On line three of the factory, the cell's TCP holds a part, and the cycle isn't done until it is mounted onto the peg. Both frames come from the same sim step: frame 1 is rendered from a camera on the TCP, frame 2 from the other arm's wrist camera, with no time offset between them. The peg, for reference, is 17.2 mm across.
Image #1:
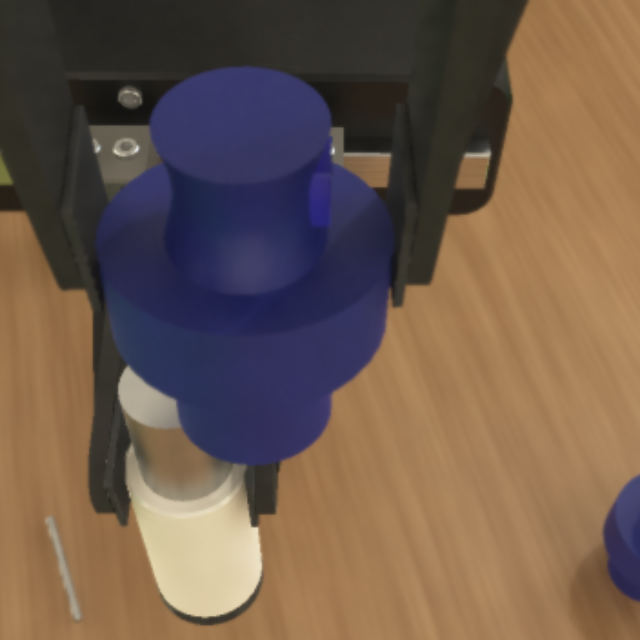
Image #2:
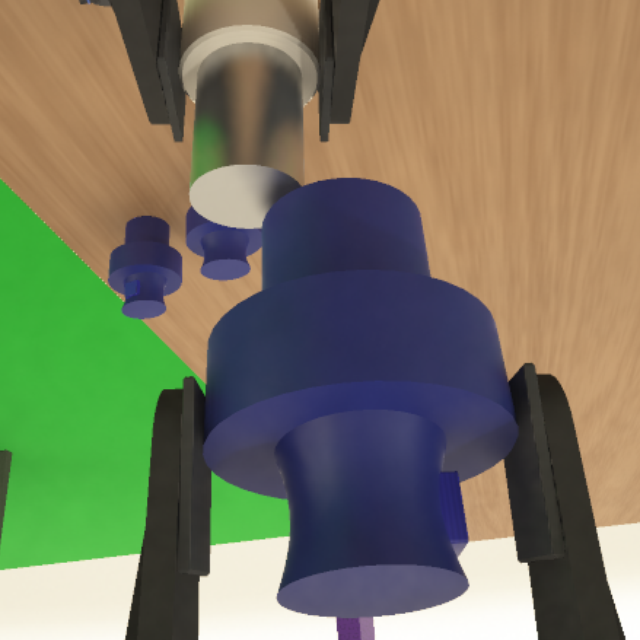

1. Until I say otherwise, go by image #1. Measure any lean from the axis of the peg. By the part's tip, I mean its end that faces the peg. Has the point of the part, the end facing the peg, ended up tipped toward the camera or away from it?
Toward the camera
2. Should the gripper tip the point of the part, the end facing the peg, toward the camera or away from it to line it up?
Away from it
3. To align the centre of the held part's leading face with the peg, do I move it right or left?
Left
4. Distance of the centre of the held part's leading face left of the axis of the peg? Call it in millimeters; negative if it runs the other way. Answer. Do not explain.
-12.9
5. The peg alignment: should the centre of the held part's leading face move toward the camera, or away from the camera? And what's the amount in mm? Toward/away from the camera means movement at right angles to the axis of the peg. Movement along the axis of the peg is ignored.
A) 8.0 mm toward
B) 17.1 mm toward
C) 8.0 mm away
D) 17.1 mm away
C
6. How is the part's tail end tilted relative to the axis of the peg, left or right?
Right
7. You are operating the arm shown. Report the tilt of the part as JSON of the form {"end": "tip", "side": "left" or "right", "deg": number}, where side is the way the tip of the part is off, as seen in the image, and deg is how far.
{"end": "tip", "side": "left", "deg": 2}
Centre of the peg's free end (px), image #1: [170, 385]
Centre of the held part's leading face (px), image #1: [254, 405]
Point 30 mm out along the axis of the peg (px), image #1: [144, 258]
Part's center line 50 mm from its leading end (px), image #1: [241, 135]
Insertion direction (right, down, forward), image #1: [-0.01, 0.58, 0.82]
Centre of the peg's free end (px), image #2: [247, 198]
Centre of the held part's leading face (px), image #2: [341, 228]
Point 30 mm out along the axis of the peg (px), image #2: [243, 393]
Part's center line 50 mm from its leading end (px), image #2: [370, 575]
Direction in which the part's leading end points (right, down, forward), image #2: [-0.04, -0.79, 0.61]
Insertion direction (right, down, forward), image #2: [-0.02, -0.85, 0.53]
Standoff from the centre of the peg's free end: 2.1 mm
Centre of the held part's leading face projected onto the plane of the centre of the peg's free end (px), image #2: [340, 217]
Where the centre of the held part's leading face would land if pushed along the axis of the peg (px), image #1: [255, 412]
